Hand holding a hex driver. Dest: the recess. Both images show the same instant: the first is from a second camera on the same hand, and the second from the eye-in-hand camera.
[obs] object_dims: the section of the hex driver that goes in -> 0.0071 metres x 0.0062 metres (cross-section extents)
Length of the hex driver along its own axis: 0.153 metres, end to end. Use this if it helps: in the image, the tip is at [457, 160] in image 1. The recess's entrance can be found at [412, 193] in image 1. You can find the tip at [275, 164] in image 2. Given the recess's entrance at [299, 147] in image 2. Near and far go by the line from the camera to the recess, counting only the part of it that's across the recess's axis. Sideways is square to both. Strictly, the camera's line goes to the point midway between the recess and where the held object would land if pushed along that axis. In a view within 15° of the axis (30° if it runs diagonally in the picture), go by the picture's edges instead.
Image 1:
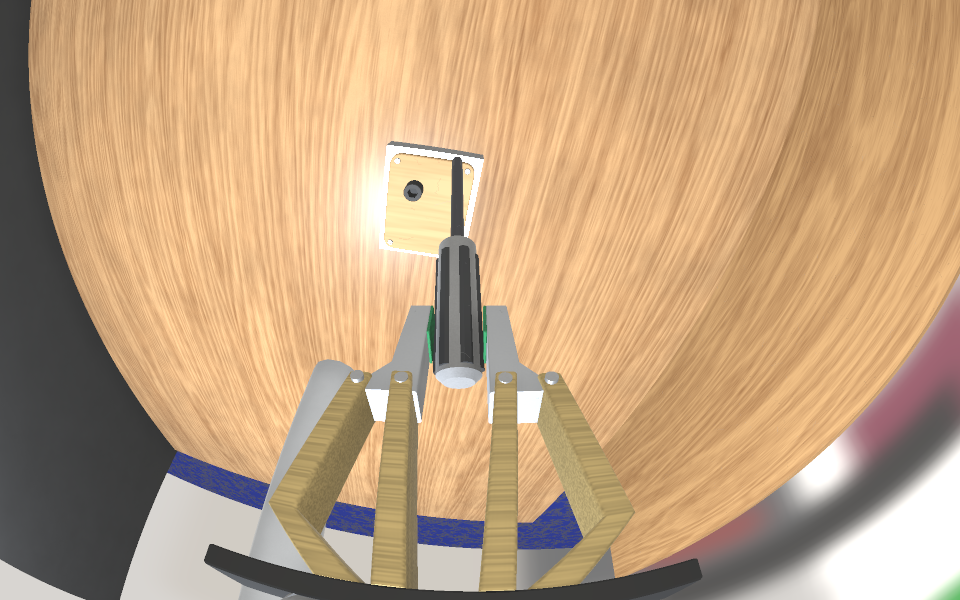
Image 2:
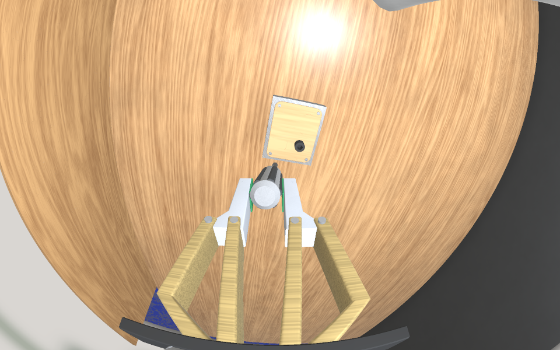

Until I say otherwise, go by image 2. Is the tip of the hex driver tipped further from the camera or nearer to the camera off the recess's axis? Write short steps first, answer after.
If it were straight, the hex driver would be seen about 27° from end-on
It's seen about 8° from end-on
Its back end leans 27 - 8 = 19° nearer to the camera, so its tip points further from the camera
=> further
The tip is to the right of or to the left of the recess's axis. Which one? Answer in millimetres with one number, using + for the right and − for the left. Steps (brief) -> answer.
Tip at [275, 164], recess at [299, 147]
Gap along the axis ≈ 2.3 mm
Pushed straight in, it lands at [275, 163]
Its miss has a component of 26.9 px to the left
Scale that way ≈ 0.76 px/mm
Offset = 26.9 / 0.76 = 35.4 mm
=> -35.4
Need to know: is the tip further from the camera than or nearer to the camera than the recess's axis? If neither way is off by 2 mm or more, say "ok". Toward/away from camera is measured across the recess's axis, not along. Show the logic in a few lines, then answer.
Image 2: tip at [275, 164], recess at [299, 147]
Image 1: tip at [457, 160], recess at [412, 193]
Let g be the gap along the axis, d the offset away from image 2's camera, and s the offset to the right in image 2
s ≈ -35.4 mm
In image 2 it looks 12.5 mm out along the axis: 0.39 g + 0.91 d + 0.15 s = 12.5
In image 1 it looks -32.9 mm out along the axis: 0.37 g - 0.74 d + 0.56 s = -32.9
Solving: g = 2.0 mm, d = 18.7 mm
=> further
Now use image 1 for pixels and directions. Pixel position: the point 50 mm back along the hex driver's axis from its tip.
[457, 208]
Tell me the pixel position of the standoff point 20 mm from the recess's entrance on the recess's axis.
[407, 203]
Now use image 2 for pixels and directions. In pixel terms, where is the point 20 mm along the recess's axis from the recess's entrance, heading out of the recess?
[301, 153]
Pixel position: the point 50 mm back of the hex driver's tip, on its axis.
[273, 170]
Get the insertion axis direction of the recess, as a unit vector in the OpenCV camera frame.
[-0.01, -0.49, 0.87]
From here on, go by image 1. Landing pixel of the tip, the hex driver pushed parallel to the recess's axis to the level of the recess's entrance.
[457, 159]
